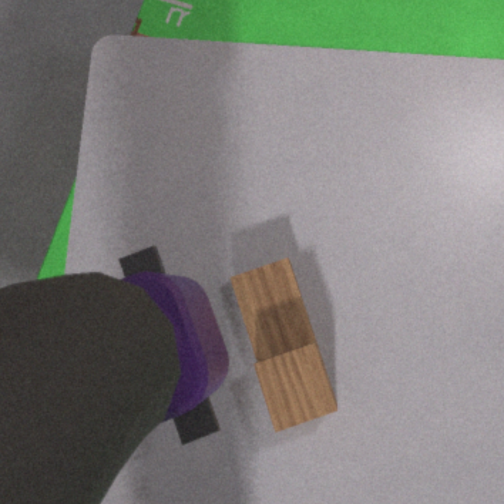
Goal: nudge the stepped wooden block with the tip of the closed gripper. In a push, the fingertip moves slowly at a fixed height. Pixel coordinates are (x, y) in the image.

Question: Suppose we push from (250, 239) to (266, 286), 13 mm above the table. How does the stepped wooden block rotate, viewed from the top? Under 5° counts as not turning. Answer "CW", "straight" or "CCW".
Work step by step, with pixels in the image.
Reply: In the image, it goes mostly down.
The center of mass is at (287, 353).
The push's line passes through the center of mass.
Pushing down, through the center of mass, slides it with almost no turn.
Answer: straight
